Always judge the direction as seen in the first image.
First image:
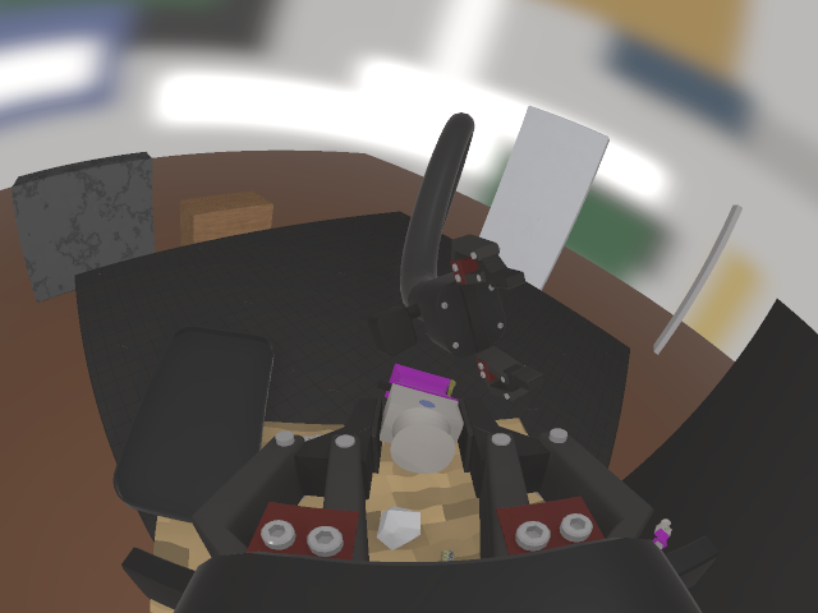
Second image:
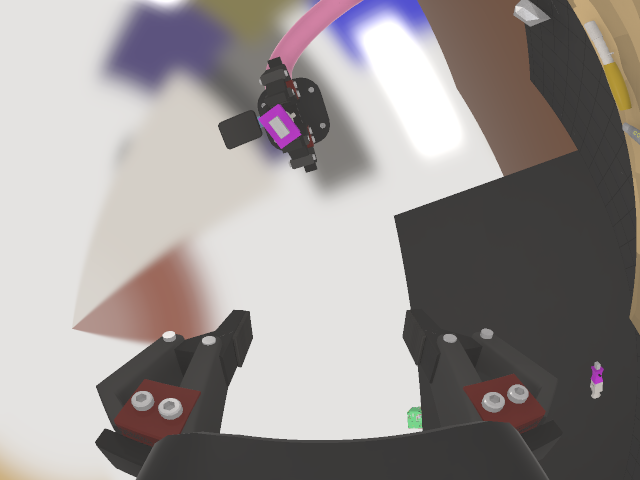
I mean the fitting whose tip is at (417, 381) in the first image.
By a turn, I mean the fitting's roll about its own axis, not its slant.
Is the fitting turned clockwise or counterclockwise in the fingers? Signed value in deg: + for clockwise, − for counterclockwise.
17
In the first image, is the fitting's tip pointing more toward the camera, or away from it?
Away
